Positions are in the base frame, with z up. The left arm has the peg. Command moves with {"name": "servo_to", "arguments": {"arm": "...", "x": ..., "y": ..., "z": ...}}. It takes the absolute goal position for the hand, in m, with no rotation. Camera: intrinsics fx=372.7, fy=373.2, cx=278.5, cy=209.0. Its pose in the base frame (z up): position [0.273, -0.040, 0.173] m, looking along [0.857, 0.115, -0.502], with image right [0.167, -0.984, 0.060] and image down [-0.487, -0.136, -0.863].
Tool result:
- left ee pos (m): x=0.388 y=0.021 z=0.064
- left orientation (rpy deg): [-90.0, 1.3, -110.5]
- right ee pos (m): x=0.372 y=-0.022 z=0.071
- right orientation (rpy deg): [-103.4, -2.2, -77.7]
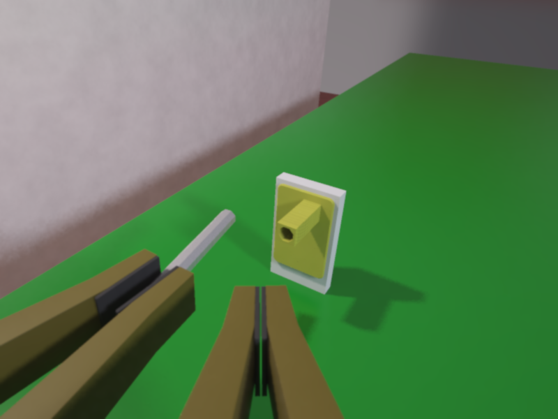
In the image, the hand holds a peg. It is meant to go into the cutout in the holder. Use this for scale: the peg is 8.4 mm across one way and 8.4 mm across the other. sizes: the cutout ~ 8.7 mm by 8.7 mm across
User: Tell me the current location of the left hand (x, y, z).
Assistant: x=0.388 y=0.021 z=0.064

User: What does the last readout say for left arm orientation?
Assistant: [-90.0, 1.3, -110.5]

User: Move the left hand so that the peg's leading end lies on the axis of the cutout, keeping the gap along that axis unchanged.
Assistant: {"name": "servo_to", "arguments": {"arm": "left", "x": 0.377, "y": -0.008, "z": 0.059}}
